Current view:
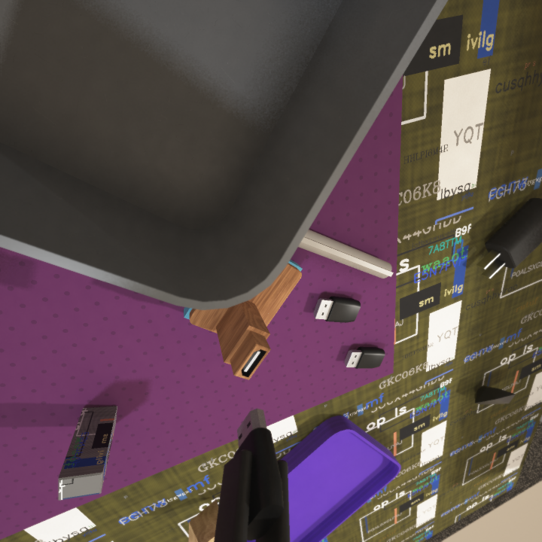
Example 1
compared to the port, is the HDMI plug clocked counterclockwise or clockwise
counterclockwise

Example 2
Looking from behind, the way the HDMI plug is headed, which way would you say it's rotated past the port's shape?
Counterclockwise.

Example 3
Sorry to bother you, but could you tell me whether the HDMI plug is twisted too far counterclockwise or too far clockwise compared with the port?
Counterclockwise

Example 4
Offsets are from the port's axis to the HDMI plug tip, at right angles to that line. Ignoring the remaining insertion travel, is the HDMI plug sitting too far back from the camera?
Yes.

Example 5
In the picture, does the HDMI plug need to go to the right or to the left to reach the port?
It needs to go to the right.

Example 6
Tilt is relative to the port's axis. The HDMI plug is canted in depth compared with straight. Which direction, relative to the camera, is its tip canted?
Away from the camera

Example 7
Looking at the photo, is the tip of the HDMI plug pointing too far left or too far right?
It's pointing too far right.

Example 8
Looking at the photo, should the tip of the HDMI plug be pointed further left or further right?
It should be pointed further left.
